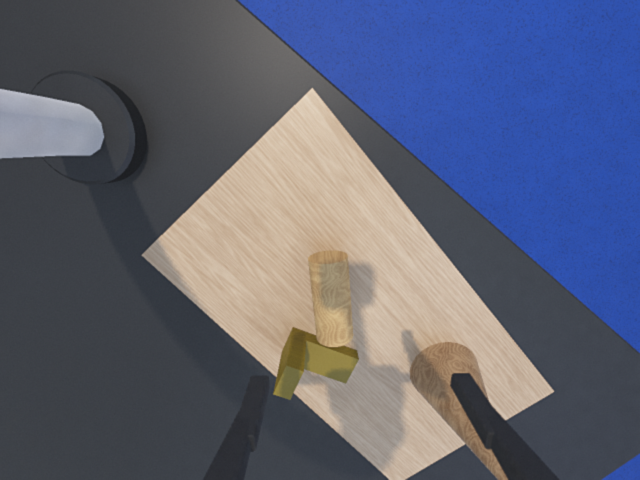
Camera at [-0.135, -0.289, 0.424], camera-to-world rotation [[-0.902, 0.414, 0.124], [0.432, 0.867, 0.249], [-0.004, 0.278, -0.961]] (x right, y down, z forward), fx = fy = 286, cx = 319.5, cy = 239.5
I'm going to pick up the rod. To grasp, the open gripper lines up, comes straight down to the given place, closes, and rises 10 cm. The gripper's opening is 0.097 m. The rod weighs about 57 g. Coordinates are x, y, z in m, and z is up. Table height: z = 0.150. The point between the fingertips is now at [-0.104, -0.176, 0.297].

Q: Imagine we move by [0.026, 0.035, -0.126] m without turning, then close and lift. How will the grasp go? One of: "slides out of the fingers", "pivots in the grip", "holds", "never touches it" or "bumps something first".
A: holds

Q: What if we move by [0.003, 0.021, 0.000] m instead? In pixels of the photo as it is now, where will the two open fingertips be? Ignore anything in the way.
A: [282, 411] and [457, 409]

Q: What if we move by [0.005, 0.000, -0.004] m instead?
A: [263, 379] and [439, 377]

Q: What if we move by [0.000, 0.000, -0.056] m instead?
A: [282, 323] and [416, 321]

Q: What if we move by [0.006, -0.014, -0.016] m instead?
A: [254, 345] and [420, 343]
